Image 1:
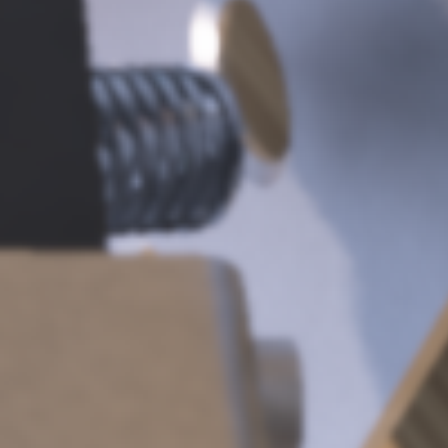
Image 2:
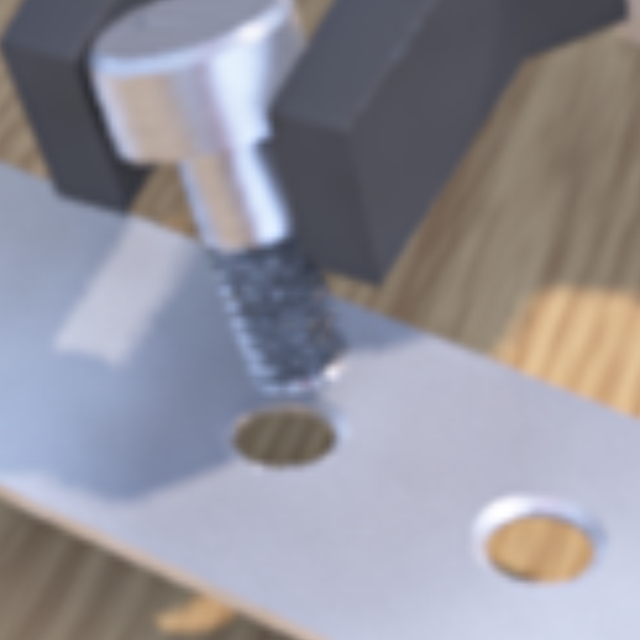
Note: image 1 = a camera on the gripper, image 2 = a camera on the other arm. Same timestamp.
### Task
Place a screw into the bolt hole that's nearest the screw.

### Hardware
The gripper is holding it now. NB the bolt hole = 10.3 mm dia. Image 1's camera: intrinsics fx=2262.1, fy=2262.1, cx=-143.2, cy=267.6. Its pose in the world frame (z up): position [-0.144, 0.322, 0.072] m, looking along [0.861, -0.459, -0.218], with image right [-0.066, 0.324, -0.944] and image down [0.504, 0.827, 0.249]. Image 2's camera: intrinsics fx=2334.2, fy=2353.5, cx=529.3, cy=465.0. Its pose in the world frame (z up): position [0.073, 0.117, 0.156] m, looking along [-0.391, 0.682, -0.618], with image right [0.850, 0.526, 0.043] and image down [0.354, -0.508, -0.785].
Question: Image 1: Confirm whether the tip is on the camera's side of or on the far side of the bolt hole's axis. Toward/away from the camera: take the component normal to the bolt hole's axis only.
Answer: camera's side
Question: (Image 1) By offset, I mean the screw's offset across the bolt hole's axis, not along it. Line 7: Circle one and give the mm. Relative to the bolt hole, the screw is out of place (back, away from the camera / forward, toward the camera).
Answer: Forward, toward the camera, 2.4 mm
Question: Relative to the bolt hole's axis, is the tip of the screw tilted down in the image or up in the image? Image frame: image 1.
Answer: down
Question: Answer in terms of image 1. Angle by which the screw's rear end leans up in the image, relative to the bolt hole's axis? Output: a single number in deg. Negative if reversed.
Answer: 10
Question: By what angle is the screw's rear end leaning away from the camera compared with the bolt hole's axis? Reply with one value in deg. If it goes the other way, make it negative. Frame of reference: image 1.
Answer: -15
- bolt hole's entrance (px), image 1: (240,83)
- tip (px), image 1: (197,148)
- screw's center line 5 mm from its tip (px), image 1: (125,151)
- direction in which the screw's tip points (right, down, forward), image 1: [0.89, -0.06, 0.46]
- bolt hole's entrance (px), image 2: (284,429)
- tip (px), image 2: (301,369)
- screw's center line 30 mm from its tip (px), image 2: (206,80)
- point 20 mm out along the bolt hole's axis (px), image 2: (279,253)
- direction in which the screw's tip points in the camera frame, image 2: [0.24, 0.84, 0.49]
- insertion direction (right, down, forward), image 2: [-0.04, 0.78, 0.62]
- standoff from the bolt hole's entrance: 0.0046 m
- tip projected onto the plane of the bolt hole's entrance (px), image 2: (302,407)
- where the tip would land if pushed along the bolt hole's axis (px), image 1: (269,129)
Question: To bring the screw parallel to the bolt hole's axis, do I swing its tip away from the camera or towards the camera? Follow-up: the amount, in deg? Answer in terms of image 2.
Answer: away, 10°
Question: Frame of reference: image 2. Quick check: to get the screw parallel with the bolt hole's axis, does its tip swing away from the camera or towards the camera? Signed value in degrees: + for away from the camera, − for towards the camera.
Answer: 10
